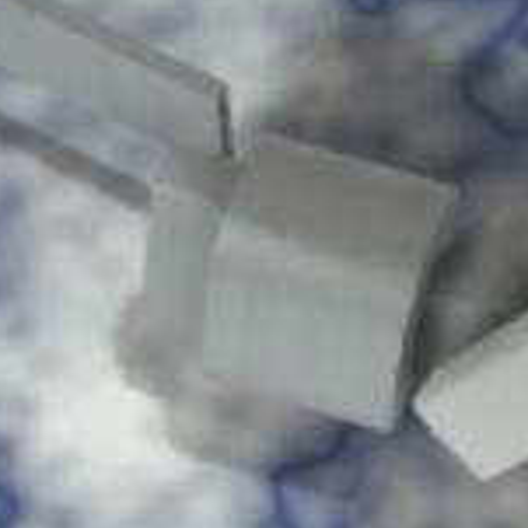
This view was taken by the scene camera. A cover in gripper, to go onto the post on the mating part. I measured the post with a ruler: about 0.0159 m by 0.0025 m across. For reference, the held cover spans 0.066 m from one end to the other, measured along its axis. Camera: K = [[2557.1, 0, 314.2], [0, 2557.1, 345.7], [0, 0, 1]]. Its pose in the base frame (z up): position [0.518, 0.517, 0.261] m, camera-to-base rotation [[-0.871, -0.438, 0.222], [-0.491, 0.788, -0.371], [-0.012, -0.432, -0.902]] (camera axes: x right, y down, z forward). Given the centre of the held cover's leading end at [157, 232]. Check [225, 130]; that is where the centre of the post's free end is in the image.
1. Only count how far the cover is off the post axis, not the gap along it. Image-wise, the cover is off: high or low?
Low
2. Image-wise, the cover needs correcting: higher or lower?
Higher
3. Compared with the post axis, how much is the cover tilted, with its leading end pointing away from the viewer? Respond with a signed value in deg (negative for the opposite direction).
-5
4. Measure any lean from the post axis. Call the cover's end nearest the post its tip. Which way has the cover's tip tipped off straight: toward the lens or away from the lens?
Toward the lens, by 5°.
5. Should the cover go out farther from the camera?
Yes
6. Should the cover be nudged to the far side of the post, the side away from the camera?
Yes
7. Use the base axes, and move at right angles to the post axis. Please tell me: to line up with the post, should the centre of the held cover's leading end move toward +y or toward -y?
-y
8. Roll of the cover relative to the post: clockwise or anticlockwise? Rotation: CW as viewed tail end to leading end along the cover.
Clockwise
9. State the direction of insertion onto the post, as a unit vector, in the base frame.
[1.00, 0.00, 0.00]
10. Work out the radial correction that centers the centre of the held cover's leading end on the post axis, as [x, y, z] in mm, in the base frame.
[0.0, -15.8, -3.7]
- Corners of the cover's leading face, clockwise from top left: [174, 138], [164, 276], [141, 323], [149, 185]
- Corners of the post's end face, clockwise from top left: [228, 83], [234, 158], [222, 175], [216, 101]
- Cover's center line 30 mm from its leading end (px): [432, 314]
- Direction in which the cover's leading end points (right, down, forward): [-0.95, -0.28, 0.14]
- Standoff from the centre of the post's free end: 1 mm
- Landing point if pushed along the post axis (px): [147, 227]
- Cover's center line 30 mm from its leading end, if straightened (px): [410, 359]
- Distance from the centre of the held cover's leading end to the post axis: 16 mm
